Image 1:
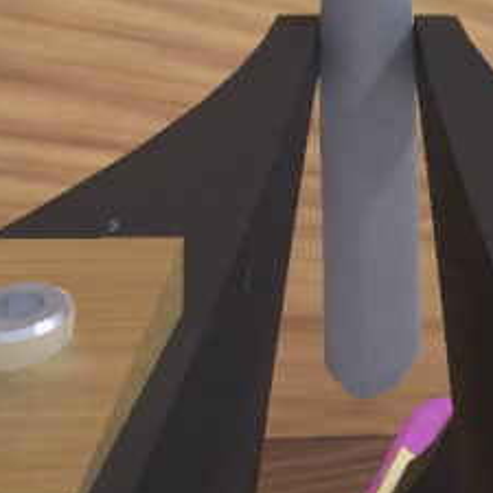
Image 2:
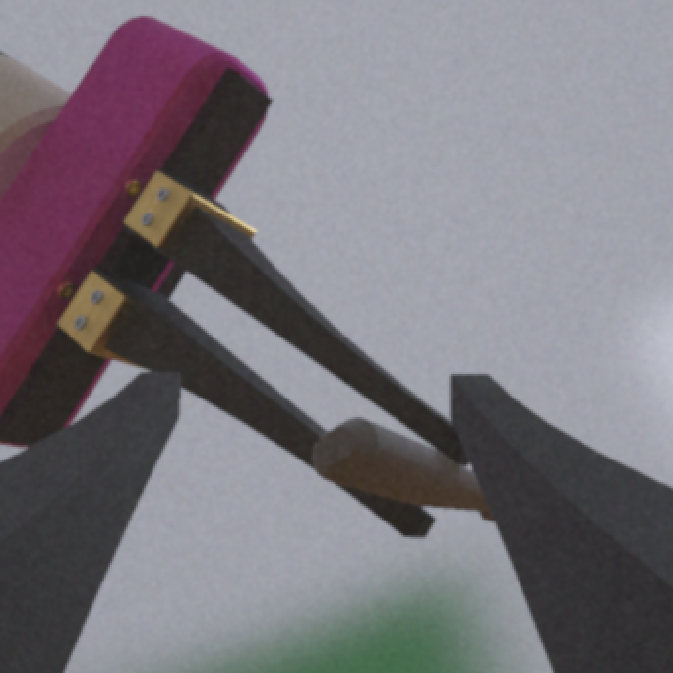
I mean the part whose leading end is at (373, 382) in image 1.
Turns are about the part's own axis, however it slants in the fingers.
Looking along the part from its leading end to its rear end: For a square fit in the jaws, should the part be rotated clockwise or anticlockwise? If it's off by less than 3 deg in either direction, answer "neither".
Anticlockwise
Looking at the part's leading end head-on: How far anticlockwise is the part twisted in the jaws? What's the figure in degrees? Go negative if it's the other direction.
-30.2
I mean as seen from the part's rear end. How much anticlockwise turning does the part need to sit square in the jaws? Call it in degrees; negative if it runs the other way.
-30.2
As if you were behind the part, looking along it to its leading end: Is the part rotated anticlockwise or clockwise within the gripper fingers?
Anticlockwise
